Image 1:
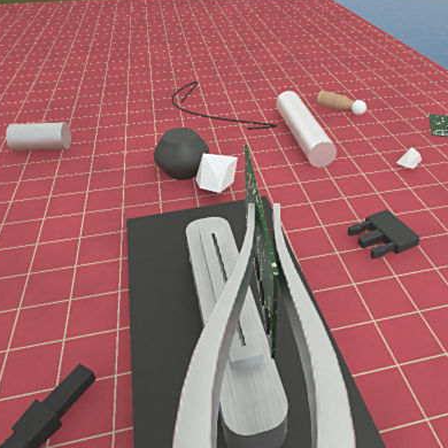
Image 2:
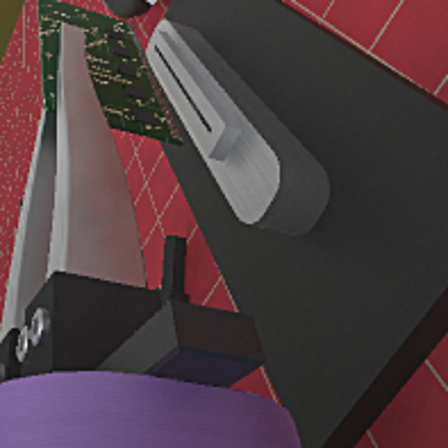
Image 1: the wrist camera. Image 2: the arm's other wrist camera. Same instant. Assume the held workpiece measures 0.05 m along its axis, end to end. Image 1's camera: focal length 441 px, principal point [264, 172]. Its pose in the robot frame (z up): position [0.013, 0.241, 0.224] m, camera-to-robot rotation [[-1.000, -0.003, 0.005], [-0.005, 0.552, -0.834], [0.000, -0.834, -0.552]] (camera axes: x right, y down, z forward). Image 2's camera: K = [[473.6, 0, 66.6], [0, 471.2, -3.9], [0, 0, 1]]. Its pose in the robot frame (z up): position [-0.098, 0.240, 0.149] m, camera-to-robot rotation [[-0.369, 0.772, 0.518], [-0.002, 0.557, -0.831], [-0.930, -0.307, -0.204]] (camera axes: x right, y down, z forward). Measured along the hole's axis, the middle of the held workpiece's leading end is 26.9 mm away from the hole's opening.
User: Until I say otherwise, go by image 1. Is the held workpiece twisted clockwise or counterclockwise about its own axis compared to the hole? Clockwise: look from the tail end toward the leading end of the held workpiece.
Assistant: Clockwise

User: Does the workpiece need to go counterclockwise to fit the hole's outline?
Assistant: Yes

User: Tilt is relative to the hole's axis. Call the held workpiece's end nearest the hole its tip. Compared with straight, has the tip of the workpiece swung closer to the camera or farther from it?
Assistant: farther

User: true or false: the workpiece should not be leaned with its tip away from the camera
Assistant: true

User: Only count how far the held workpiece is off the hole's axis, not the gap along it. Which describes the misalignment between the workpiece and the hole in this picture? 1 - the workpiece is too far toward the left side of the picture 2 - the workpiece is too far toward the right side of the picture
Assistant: 2

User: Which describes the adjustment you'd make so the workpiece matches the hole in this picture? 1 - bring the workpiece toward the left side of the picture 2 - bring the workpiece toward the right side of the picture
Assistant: 1

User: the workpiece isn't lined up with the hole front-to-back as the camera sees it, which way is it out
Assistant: forward, toward the camera

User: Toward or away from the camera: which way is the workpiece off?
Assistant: Toward the camera

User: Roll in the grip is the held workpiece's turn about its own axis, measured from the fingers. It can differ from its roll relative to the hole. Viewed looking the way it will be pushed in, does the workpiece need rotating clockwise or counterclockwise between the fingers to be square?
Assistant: clockwise
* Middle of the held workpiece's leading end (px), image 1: [258, 279]
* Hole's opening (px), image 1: [226, 281]
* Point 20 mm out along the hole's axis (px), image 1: [224, 255]
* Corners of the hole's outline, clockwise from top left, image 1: [211, 234], [214, 234], [245, 342], [241, 343]
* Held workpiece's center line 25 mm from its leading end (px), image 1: [258, 241]
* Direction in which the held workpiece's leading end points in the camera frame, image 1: [-0.01, 0.82, 0.57]
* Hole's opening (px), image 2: [177, 81]
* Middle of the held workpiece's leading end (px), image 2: [152, 73]
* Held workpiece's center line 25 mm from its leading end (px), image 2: [98, 57]
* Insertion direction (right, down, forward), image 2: [0.93, 0.31, 0.20]
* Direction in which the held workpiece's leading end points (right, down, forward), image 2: [0.93, 0.30, 0.23]
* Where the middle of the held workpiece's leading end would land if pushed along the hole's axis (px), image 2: [208, 90]
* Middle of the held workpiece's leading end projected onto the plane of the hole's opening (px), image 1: [258, 316]

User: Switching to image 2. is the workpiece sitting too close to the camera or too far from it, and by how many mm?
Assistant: too close to the camera, 29.7 mm

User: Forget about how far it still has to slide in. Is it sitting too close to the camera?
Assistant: Yes
